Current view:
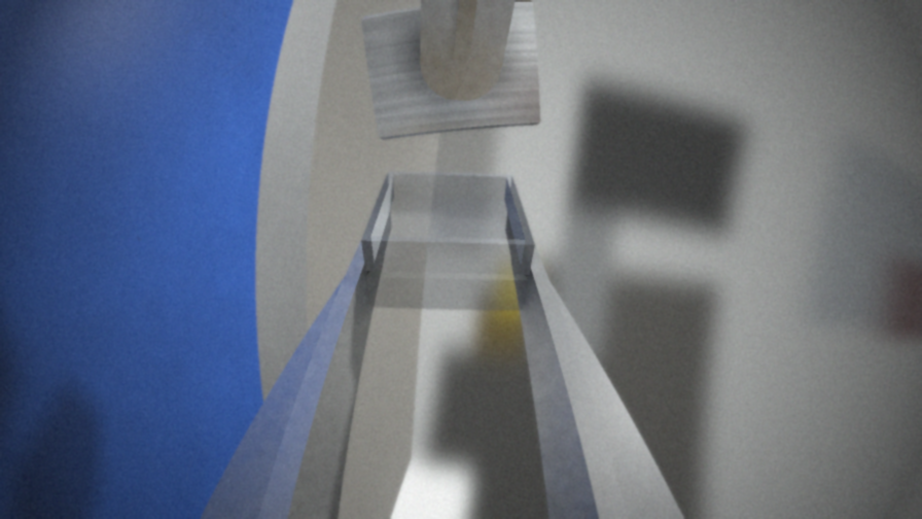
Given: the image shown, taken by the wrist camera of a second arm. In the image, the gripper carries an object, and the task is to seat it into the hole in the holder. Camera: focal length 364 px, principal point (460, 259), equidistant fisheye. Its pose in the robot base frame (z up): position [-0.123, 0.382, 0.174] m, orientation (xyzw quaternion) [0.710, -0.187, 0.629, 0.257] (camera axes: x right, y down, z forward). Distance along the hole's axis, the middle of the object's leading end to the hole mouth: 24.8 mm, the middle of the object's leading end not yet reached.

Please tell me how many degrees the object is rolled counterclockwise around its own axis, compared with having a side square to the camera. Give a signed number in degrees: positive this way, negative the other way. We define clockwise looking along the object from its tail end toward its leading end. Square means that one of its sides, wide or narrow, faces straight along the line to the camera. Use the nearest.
0
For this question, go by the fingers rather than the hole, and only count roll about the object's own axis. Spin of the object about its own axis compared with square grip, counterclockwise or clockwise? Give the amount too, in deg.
0 deg
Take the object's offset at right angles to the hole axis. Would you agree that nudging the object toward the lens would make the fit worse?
Yes
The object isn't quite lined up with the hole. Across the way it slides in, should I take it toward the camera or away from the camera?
away
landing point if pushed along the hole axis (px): (455, 205)
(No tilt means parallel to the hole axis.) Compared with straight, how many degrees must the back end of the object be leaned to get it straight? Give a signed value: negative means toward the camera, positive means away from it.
-6°
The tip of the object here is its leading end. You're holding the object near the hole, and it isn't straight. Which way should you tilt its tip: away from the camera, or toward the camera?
away
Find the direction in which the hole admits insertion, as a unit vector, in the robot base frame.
[0.00, -1.00, 0.02]
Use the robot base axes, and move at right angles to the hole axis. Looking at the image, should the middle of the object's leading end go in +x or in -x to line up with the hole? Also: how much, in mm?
+x, 2.4 mm
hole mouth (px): (449, 201)
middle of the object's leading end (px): (459, 119)
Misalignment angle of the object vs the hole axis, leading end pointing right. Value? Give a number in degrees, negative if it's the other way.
8
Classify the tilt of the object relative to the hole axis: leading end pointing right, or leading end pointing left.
right
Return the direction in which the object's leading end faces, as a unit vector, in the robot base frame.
[-0.08, -0.98, 0.17]
